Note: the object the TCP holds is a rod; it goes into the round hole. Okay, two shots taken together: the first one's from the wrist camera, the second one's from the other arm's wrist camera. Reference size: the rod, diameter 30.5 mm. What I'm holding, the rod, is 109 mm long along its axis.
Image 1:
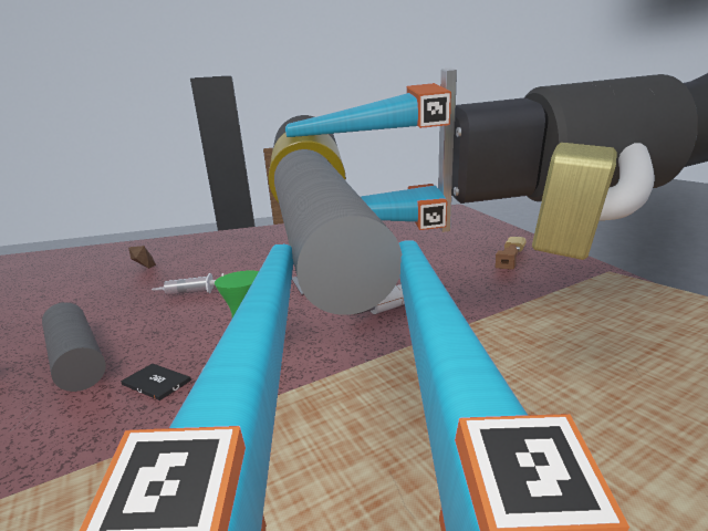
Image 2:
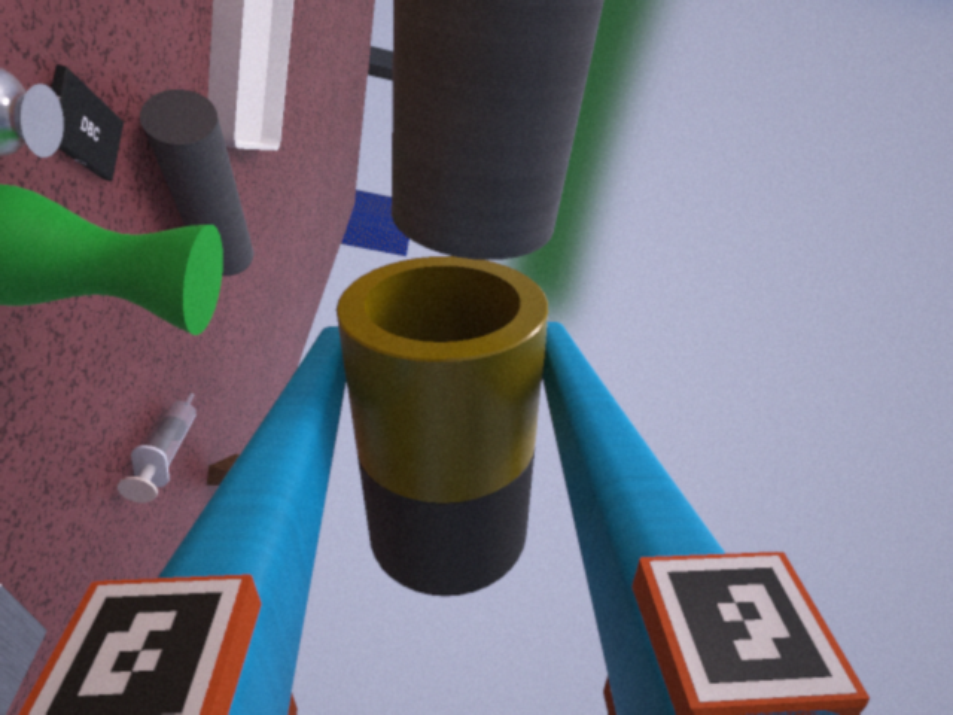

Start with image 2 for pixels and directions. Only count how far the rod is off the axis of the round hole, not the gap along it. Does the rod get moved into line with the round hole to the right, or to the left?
left

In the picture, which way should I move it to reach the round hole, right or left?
left

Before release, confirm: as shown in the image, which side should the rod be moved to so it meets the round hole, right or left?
Left

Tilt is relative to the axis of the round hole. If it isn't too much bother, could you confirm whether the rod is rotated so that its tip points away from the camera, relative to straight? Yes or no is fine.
Yes

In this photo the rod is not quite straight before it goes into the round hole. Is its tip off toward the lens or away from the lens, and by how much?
Away from the lens, 7°

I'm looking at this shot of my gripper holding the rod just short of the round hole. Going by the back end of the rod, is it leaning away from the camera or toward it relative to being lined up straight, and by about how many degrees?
Toward the camera, 7°

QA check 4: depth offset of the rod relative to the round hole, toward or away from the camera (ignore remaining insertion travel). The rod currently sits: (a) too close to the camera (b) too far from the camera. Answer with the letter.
b

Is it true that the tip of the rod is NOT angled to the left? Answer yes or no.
no
